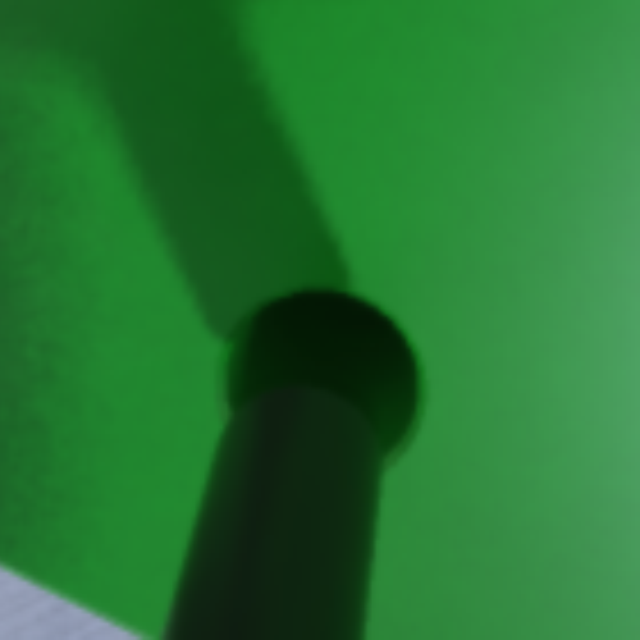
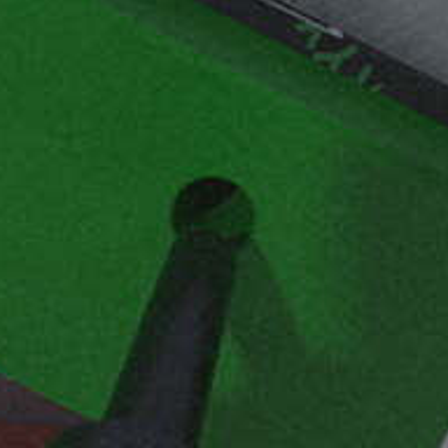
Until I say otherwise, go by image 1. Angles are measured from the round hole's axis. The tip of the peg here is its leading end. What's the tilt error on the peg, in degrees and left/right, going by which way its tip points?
3° left

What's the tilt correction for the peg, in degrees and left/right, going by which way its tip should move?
3° right

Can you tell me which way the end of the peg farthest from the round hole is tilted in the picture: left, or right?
Right

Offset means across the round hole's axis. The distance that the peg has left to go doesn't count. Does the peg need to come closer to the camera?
No.

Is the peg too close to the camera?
Yes.

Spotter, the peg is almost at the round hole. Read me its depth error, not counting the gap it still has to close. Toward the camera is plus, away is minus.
+0.7 mm
